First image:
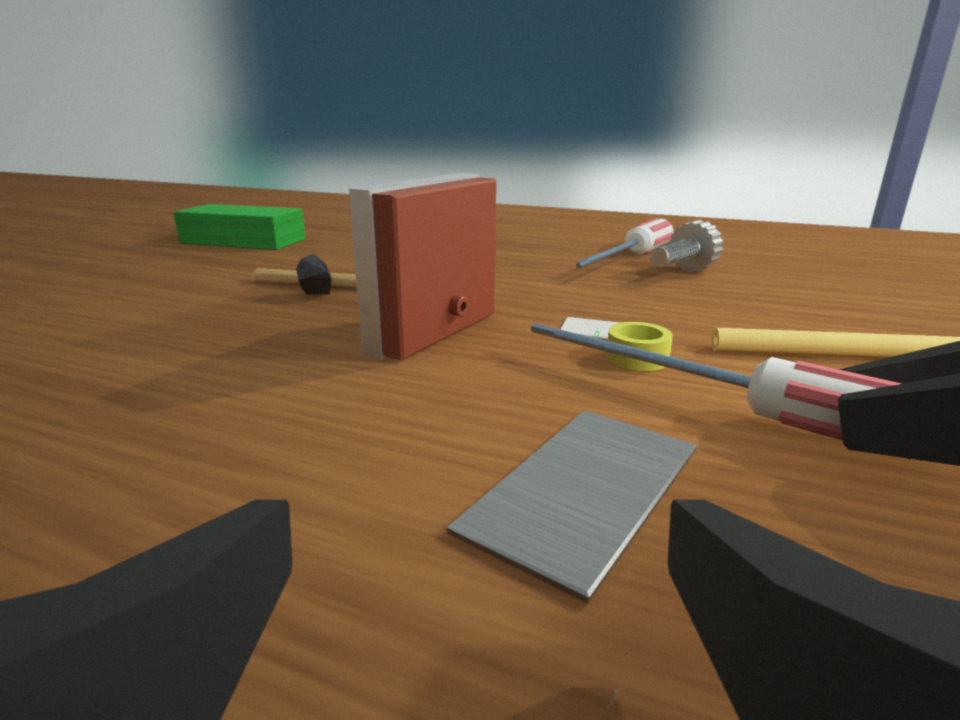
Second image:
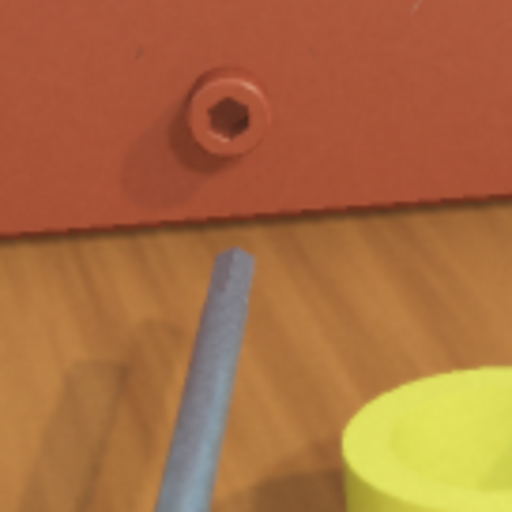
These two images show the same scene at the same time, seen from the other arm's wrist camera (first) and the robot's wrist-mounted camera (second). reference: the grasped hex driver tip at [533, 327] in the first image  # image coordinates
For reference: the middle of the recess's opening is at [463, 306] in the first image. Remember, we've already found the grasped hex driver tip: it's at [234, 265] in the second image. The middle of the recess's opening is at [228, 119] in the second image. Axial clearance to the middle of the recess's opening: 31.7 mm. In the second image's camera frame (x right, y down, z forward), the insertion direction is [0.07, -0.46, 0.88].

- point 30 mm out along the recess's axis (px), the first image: [529, 320]
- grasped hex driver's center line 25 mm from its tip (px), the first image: [592, 342]
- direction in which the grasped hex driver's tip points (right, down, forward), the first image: [-0.79, -0.24, 0.57]
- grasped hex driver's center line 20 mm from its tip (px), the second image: [213, 363]
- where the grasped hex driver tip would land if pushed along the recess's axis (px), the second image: [230, 144]
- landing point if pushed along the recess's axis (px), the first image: [463, 312]
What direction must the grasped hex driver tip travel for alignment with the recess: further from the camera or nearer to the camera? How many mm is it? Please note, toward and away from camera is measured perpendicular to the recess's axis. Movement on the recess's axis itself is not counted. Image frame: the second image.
2.5 mm nearer
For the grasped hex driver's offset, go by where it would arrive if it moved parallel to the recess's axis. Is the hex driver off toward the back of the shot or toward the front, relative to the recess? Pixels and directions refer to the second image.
Toward the back
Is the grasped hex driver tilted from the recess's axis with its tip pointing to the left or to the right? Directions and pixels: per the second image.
right
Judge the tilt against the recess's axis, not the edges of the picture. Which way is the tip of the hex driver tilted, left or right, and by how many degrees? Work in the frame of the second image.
Right, 5 degrees
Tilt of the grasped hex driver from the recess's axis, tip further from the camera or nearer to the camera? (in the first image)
further
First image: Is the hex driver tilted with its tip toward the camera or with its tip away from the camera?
It's tilted 5° with its tip away from the camera.
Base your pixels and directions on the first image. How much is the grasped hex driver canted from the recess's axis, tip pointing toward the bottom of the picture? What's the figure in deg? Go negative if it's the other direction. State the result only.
-2
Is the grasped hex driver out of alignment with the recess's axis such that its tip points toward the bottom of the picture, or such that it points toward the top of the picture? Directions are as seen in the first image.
up
